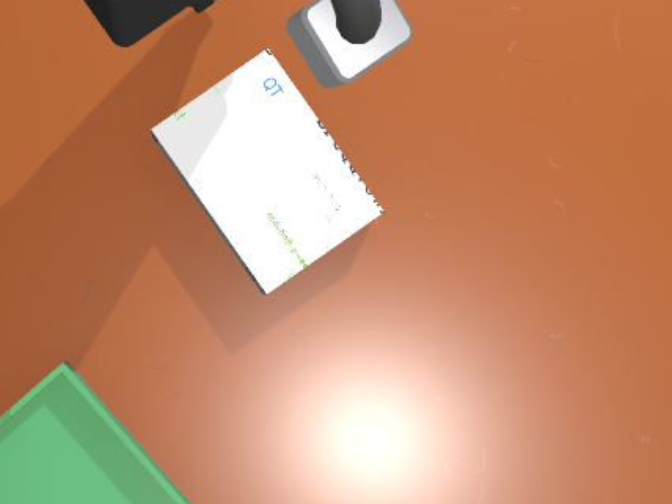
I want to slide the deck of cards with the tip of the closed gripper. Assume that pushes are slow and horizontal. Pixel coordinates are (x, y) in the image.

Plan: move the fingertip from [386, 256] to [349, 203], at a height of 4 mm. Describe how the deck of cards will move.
It slides, and turns counterclockwise by about 5° (seen from above).

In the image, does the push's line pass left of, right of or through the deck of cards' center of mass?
Right of it

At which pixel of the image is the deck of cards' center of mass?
[265, 173]
